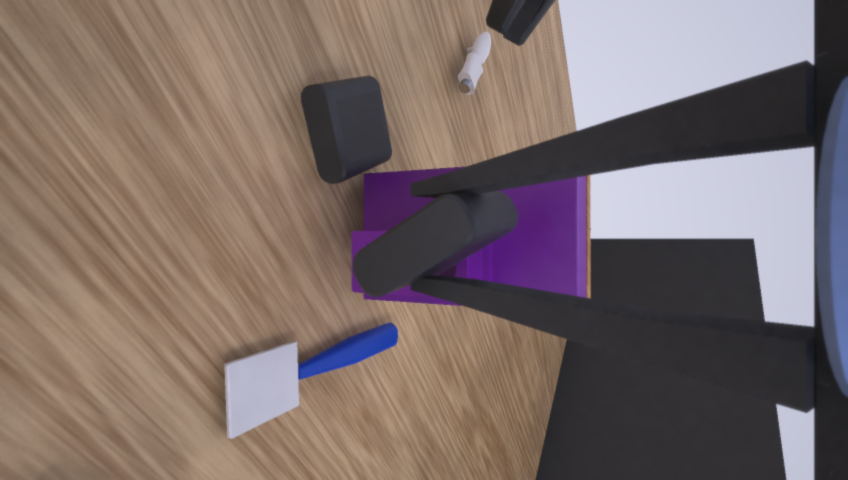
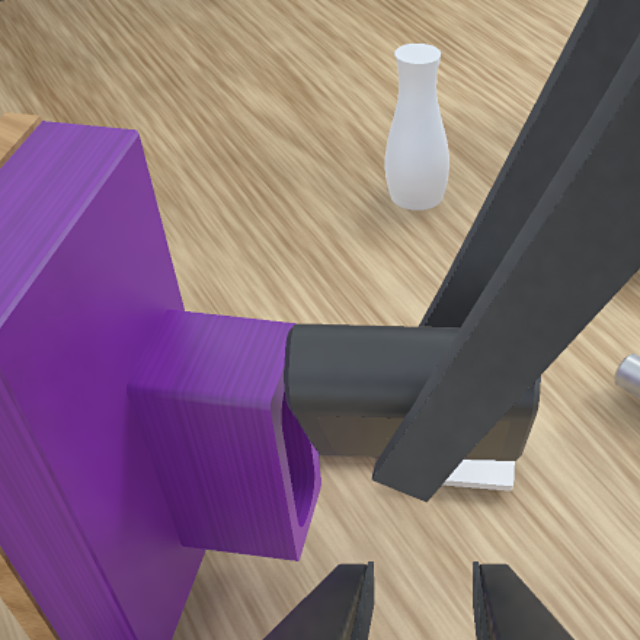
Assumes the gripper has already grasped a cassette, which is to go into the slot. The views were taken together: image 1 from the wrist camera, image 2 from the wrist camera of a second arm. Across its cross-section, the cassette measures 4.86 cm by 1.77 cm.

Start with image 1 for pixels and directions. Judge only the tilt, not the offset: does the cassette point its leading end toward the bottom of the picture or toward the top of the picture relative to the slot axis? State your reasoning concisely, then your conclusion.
Leading end at [464, 234]
30 mm back along its center line: [432, 242]
If it were straight, that would be at [431, 233]
The difference has a component of 8.7 px toward the bottom of the picture
At about 2.81 px/mm, that's 8.7 / 2.81 = 3.1 mm
Its back end leans asin(3.1 / 30) = 6° that way, so its leading end points toward the top of the picture
Final answer: Up
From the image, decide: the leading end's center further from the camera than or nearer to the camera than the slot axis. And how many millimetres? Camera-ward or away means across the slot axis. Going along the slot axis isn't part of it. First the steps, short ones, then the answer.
Image 1: leading end at [464, 234], slot at [405, 263]
Image 2: leading end at [305, 395], slot at [299, 450]
Let g be the gap along the axis, d the offset away from image 1's camera, and s the offset downward in image 1
s ≈ -11.2 mm
In image 1 it looks -25.1 mm out along the axis: 0.51 g + 0.86 d + 0.04 s = -25.1
In image 2 it looks -0.1 mm out along the axis: 0.97 g + 0.18 d + 0.15 s = -0.1
Solving: g = 7.8 mm, d = -33.3 mm
Final answer: Nearer, 33.3 mm
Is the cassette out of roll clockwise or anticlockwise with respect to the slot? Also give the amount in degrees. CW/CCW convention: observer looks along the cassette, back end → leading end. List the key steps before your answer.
Across its leading end, its midline runs from [455, 217] to [474, 250]
Matched to the slot, that would run from [464, 215] to [465, 252]
So it's rolled about 29° anticlockwise
Final answer: Anticlockwise, 29°
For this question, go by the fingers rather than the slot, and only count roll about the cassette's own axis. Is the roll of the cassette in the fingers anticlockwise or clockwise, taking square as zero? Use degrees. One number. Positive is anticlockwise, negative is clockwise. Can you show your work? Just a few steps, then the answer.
Across its leading end, its midline runs from [455, 217] to [474, 250]
Square in the fingers, that would run from [464, 215] to [465, 252]
So it's rolled about 29° anticlockwise
Final answer: 29
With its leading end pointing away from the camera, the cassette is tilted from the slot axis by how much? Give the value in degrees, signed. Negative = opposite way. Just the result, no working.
1
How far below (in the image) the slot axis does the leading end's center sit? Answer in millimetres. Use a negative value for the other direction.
-11.2
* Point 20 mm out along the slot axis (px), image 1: [381, 265]
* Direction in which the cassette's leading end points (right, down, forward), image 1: [0.44, -0.10, 0.89]
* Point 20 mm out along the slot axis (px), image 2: [376, 459]
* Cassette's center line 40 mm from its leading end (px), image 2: [490, 401]
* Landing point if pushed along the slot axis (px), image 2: [270, 391]
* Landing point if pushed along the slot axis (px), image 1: [472, 234]
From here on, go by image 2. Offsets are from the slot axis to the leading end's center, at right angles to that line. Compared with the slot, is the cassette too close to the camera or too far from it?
Too close
